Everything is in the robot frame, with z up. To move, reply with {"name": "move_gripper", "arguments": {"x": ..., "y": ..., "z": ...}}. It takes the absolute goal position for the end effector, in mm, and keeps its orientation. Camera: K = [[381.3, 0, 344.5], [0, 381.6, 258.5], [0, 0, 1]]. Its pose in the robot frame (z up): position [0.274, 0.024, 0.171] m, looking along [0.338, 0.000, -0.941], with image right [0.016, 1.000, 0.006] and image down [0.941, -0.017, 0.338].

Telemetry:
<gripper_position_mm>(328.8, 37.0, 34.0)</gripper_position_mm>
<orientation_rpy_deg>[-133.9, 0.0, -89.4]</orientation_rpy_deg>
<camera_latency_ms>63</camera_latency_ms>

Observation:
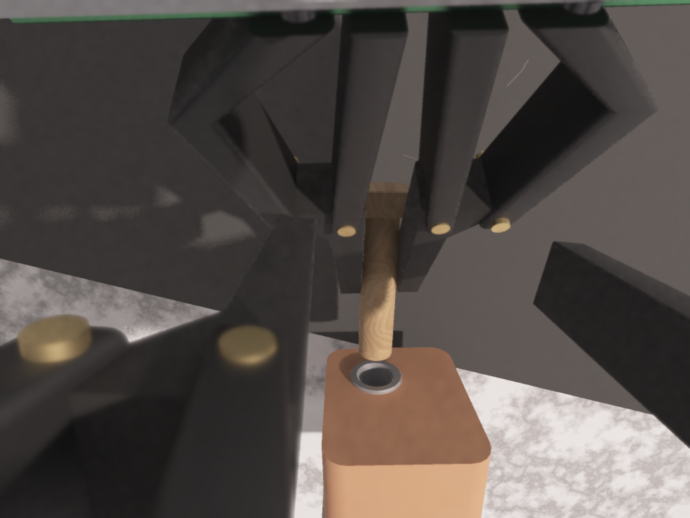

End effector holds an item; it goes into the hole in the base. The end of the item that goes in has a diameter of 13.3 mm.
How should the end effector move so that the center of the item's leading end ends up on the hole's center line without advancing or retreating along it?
{"name": "move_gripper", "arguments": {"x": 328.8, "y": 37.1, "z": 38.1}}
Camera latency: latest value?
63 ms
